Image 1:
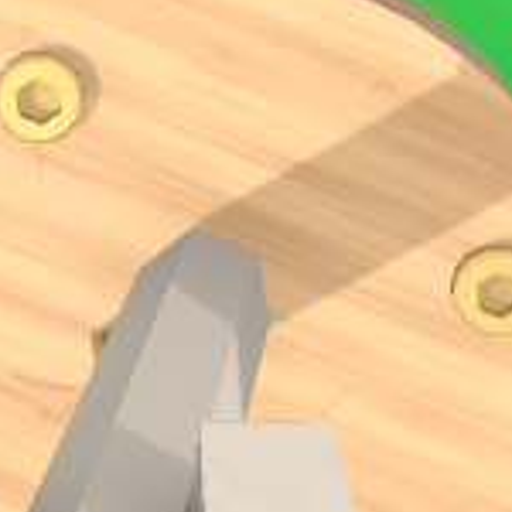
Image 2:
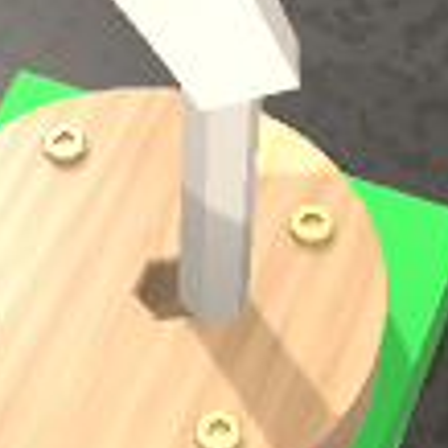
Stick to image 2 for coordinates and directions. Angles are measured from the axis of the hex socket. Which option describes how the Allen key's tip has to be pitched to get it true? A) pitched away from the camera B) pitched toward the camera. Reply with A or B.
A
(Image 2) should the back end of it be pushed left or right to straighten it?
left
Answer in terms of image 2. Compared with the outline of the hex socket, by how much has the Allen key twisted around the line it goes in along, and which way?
Anticlockwise, 3°.
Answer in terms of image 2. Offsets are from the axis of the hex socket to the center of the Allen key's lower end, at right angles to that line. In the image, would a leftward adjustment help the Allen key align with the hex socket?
Yes
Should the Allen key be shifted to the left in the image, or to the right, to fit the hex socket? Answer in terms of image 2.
It should be shifted to the left.
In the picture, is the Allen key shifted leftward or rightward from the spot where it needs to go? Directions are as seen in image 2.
It's shifted rightward.
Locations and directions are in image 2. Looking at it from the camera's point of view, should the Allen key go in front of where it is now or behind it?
behind
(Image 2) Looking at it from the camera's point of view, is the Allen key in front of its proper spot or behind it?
front
